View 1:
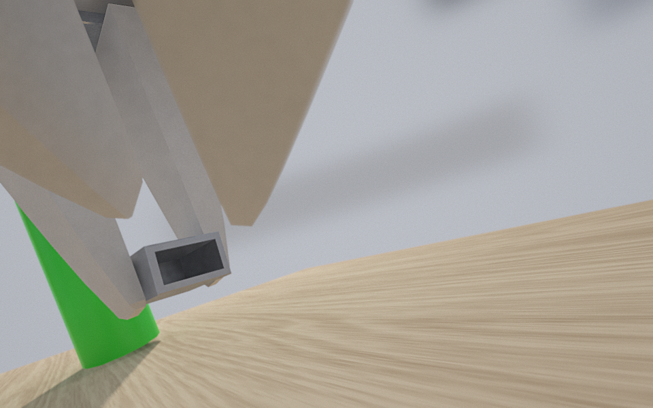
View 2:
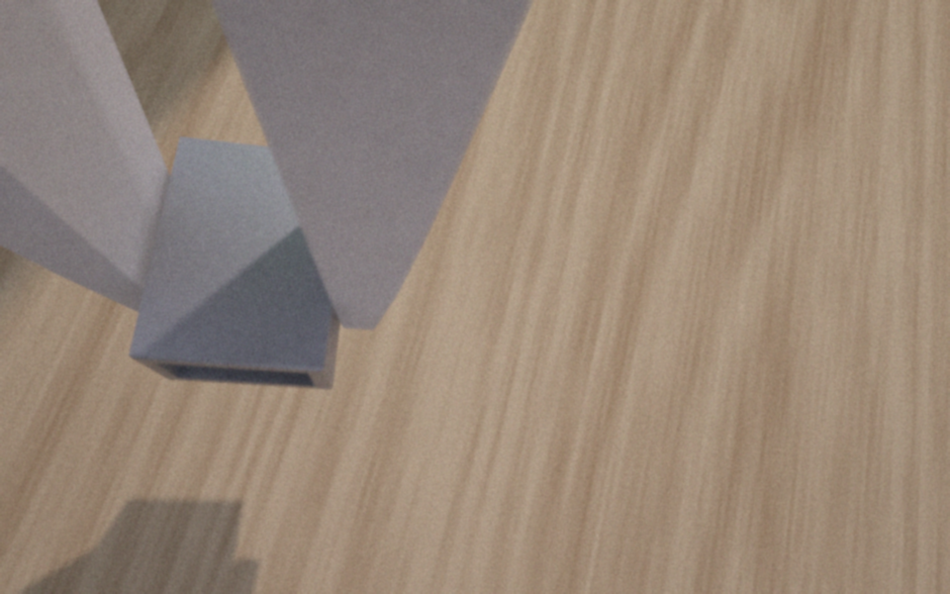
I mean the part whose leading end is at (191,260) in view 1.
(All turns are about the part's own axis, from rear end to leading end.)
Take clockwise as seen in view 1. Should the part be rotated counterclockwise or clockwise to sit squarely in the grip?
Counterclockwise
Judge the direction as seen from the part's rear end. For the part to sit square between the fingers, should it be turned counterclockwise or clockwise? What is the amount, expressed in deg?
Clockwise, 4 degrees
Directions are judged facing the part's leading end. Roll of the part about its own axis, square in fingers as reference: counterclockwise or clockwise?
Clockwise
